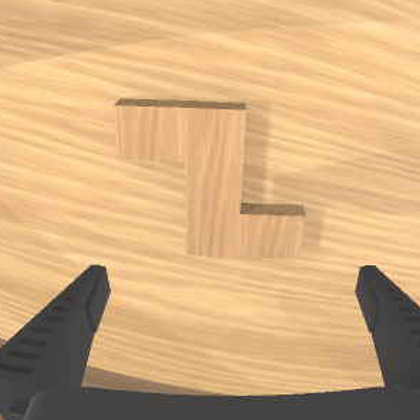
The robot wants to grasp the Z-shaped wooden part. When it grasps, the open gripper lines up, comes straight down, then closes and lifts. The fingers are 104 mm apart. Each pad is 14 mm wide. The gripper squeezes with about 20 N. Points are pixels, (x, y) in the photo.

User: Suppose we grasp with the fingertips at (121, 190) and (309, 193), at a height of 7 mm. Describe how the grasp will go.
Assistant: It's held firmly, and lifts cleanly.
